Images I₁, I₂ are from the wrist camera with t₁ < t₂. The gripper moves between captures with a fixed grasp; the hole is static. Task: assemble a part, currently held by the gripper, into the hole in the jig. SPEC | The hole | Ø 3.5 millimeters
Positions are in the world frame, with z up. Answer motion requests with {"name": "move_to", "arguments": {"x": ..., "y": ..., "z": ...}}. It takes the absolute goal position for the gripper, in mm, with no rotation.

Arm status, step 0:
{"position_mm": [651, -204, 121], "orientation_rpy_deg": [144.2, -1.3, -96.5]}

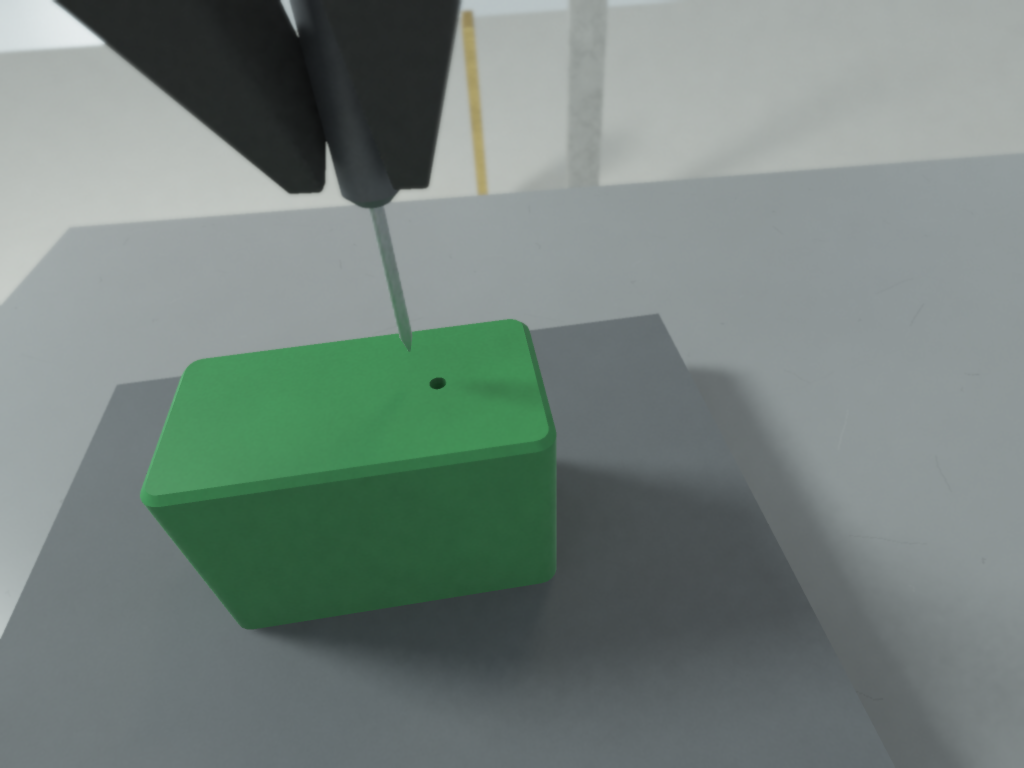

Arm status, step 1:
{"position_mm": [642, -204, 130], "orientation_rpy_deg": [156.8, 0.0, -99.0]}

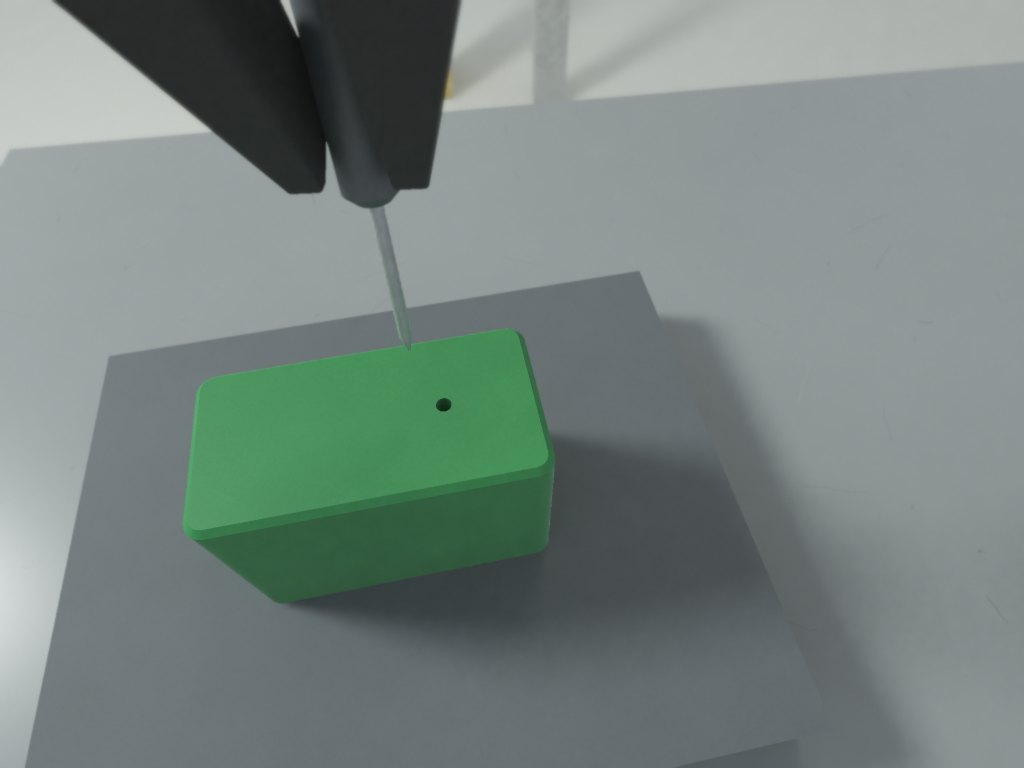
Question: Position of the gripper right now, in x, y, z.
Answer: [642, -204, 130]
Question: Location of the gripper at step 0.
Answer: [651, -204, 121]
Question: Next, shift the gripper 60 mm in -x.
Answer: {"name": "move_to", "arguments": {"x": 582, "y": -204, "z": 130}}
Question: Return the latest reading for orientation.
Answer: [156.8, 0.0, -99.0]
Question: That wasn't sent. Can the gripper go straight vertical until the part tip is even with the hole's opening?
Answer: {"name": "move_to", "arguments": {"x": 642, "y": -204, "z": 112}}
